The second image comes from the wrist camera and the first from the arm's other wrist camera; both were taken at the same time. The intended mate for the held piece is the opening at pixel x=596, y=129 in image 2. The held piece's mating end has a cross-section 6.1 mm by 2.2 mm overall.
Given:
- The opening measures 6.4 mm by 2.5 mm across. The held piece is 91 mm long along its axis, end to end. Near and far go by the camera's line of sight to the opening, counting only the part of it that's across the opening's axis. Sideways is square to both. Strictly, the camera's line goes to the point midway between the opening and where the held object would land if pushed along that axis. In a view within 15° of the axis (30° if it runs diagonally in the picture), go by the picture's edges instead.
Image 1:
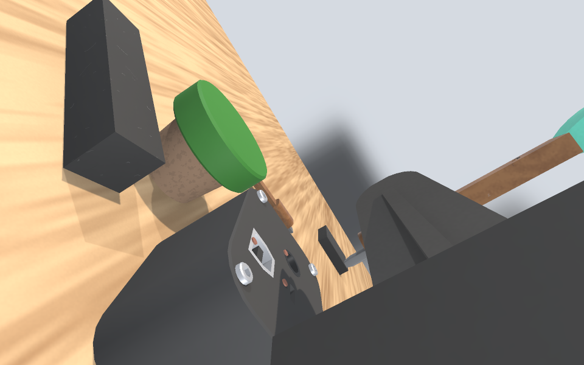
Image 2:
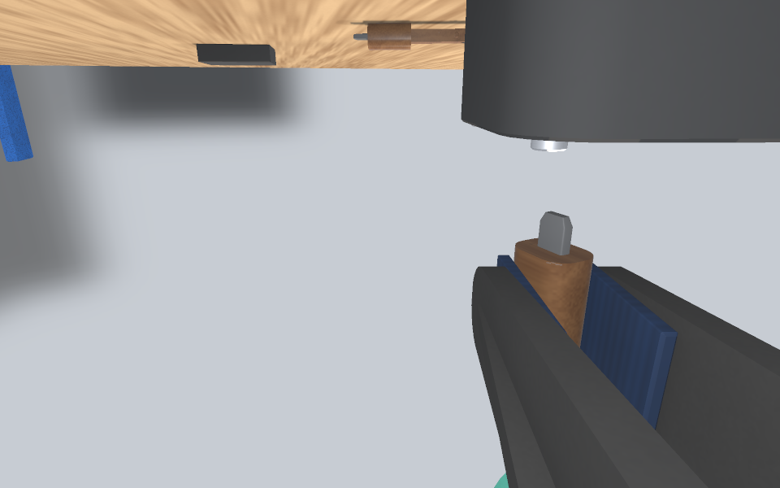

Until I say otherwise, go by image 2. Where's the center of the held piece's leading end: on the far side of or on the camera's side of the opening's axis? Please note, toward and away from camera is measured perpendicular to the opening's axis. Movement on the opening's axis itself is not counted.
Far side
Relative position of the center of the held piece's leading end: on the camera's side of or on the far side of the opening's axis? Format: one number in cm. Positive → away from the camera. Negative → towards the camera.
0.37
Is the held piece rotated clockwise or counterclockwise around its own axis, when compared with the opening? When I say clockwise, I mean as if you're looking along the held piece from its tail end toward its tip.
Clockwise
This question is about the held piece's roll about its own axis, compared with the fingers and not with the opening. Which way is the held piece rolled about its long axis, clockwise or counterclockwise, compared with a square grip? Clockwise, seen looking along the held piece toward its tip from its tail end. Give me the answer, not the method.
Clockwise
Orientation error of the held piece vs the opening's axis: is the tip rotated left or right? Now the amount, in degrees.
0 deg
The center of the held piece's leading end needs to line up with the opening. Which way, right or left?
Right
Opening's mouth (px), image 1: [292, 294]
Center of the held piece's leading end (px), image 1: [345, 263]
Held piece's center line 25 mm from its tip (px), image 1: [430, 218]
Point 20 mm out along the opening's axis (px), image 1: [360, 258]
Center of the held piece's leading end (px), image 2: [557, 214]
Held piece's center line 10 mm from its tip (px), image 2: [551, 265]
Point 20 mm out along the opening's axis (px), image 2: [580, 247]
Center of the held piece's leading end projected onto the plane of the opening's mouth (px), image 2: [567, 127]
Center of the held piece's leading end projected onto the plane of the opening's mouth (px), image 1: [297, 289]
